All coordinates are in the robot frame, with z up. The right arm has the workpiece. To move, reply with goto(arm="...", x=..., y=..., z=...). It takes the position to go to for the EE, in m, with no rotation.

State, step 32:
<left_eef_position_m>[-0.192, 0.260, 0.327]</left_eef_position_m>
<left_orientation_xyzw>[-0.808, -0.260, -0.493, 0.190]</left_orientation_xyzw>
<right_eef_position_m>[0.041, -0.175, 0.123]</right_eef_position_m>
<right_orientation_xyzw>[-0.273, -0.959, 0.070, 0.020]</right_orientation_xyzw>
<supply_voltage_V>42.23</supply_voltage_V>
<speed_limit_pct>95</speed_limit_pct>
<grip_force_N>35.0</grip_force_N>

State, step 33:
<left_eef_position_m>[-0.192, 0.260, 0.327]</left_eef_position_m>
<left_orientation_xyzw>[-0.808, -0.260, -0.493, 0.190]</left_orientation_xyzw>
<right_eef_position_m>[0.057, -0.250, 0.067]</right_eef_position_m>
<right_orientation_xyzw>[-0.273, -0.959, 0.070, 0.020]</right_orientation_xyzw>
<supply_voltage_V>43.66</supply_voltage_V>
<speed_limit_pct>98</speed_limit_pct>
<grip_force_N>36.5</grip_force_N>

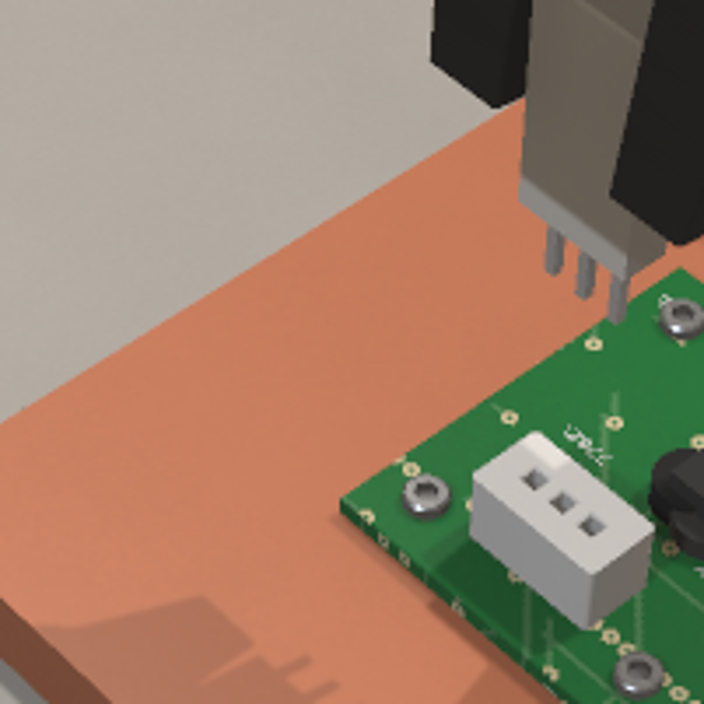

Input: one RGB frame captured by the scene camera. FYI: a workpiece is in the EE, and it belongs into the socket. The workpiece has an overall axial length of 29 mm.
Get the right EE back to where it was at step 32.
goto(arm="right", x=0.041, y=-0.175, z=0.123)

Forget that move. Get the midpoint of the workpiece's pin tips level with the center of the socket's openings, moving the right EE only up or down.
goto(arm="right", x=0.057, y=-0.250, z=0.042)

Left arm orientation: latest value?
[-0.808, -0.260, -0.493, 0.190]

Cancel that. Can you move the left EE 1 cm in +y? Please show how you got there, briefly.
Now at [-0.192, 0.260, 0.327]
Move by [0.000, 0.010, 0.000]
x: -0.192 + 0.000 = -0.192
y: 0.260 + 0.010 = 0.270
z: 0.327 + 0.000 = 0.327
=> goto(arm="left", x=-0.192, y=0.270, z=0.327)
